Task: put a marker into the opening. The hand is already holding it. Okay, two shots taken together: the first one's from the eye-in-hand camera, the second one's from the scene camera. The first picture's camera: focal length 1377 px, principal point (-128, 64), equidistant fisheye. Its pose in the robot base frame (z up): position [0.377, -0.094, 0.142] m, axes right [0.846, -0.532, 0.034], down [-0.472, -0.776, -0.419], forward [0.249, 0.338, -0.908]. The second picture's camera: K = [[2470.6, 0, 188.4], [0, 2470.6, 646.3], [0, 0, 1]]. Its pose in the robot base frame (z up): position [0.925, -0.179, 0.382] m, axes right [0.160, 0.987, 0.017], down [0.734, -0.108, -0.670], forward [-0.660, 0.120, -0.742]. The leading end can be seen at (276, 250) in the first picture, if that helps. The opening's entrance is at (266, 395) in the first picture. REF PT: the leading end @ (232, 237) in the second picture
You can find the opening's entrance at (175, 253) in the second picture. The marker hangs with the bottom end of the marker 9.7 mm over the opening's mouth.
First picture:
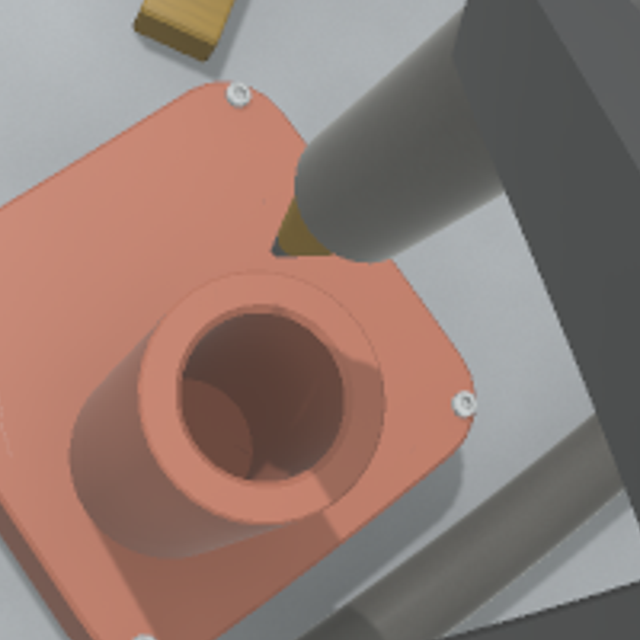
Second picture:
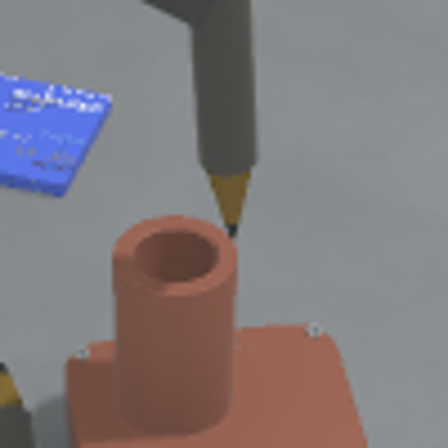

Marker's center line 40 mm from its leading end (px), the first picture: (426, 145)
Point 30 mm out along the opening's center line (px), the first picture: (354, 335)
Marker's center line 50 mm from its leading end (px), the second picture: (223, 70)
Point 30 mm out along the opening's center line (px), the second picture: (176, 156)
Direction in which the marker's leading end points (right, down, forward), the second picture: [0.06, 0.66, 0.75]
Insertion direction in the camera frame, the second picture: [-0.02, 0.67, 0.74]
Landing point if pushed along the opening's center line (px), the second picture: (231, 268)
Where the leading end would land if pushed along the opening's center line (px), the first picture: (252, 274)
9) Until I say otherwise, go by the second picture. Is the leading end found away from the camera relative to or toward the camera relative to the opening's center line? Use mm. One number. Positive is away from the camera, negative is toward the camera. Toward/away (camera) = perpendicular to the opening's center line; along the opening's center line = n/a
-5.3
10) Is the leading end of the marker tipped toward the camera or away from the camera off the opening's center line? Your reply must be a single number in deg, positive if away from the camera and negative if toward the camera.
1
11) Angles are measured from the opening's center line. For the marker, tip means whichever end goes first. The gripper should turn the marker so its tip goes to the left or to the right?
So the tip goes to the left.
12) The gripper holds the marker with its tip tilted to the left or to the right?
The tip is tilted to the right.
